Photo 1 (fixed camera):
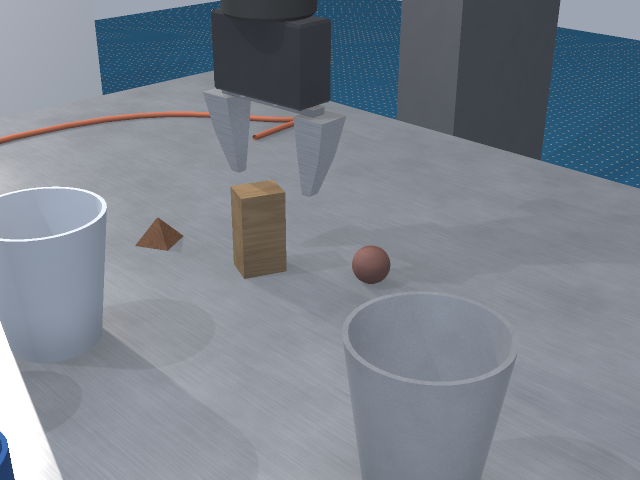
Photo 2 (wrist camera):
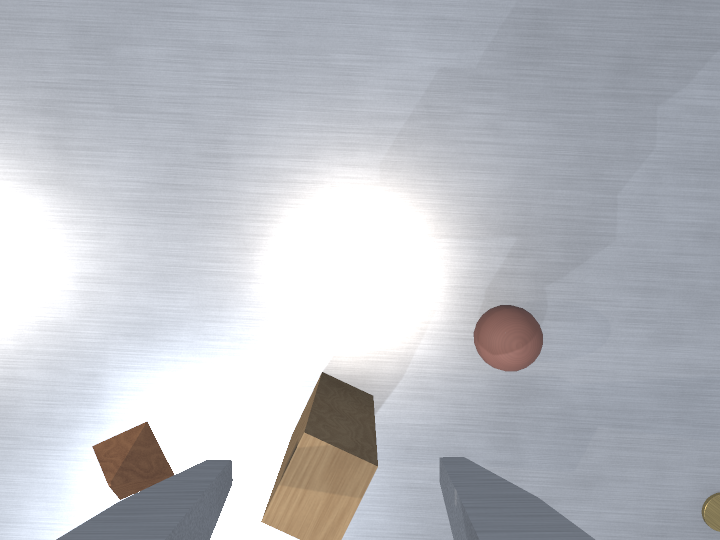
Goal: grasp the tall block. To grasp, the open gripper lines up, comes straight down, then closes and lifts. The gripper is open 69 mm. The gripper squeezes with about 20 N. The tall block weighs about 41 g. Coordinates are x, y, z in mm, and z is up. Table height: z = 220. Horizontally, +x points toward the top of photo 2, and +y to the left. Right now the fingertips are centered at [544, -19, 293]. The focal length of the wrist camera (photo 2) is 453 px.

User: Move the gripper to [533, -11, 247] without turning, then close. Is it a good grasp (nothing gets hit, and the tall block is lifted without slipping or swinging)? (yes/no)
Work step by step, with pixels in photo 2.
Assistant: Open fingertips: [244, 440] and [402, 438]
Their height above the table: 27 mm
Way in: clear.
The fingers overlap it by 41 mm from their tips.
Width at the pads: 39 mm
Once gripped, the pads press on it head-on.
Weight: about 41 g
Center of mass: [327, 447], 0 mm horizontally from the middle of where it's gripped
The pads can hold that.
Answer: yes
